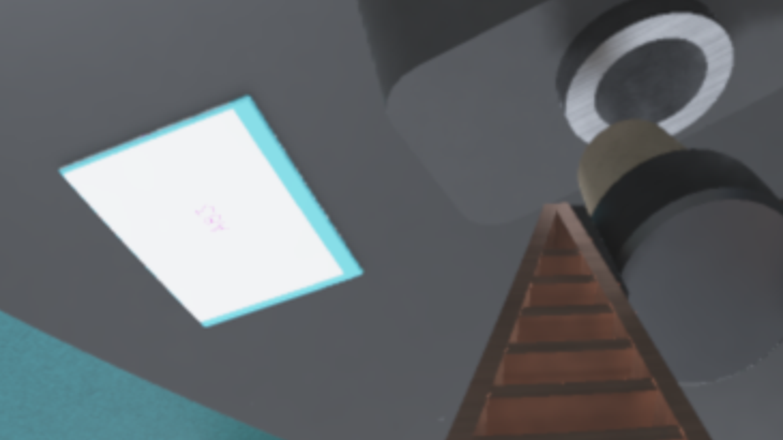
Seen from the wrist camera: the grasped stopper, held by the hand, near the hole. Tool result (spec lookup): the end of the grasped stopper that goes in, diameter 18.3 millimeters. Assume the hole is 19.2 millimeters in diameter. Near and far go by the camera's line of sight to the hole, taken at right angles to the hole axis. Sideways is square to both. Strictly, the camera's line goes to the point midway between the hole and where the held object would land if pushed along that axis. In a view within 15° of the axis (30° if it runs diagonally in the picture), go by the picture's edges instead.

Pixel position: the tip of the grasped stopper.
(630, 170)

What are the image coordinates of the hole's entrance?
(651, 85)

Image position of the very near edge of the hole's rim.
(633, 48)

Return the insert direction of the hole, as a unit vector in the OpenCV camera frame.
[-0.20, -0.67, 0.72]

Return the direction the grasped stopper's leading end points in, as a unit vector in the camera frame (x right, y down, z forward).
[-0.02, -0.28, 0.96]

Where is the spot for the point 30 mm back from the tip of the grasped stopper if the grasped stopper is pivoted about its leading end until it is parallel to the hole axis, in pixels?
(708, 337)

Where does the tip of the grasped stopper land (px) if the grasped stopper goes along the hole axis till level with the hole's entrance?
(605, 119)

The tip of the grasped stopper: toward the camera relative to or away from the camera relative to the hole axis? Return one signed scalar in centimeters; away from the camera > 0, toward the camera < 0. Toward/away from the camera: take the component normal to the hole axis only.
0.2

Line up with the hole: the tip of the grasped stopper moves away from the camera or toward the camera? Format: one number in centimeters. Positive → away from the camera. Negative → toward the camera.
-0.2

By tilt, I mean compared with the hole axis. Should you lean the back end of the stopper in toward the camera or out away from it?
away

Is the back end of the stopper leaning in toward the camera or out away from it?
toward
